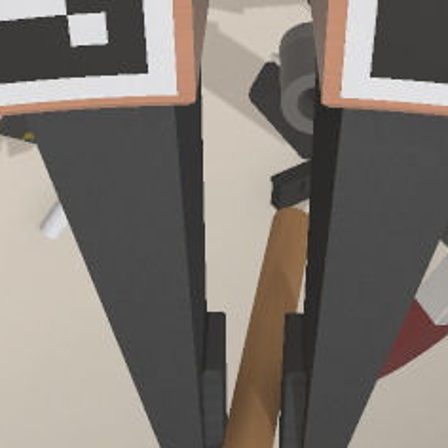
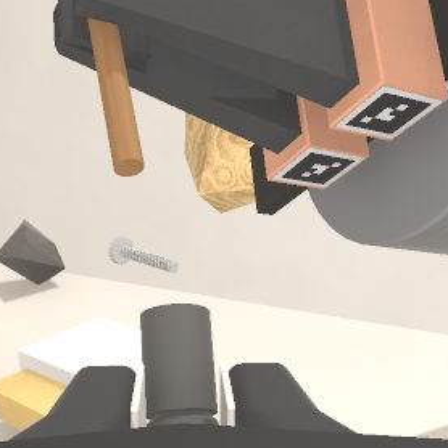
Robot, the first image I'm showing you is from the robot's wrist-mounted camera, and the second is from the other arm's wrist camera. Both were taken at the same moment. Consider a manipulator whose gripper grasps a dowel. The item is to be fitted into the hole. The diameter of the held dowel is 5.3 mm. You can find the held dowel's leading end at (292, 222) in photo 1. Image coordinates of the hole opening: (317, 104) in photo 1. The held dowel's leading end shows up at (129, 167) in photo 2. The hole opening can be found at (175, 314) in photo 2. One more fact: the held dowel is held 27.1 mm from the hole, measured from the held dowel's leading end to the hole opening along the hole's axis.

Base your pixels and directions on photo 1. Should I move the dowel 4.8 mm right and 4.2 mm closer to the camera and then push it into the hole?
No. Tilt the dowel's rear end 8.2° right and 2.7° closer to the camera, pivoting on its tip. Then make that move, and push it straight in.
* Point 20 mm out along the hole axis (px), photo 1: (324, 168)
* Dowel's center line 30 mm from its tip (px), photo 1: (259, 384)
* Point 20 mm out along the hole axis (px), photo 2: (167, 198)
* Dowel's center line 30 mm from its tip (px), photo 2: (104, 31)
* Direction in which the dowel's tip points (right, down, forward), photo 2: [0.18, 0.91, -0.37]
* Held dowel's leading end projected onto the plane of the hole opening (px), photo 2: (136, 320)
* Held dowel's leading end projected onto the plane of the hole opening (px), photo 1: (288, 129)
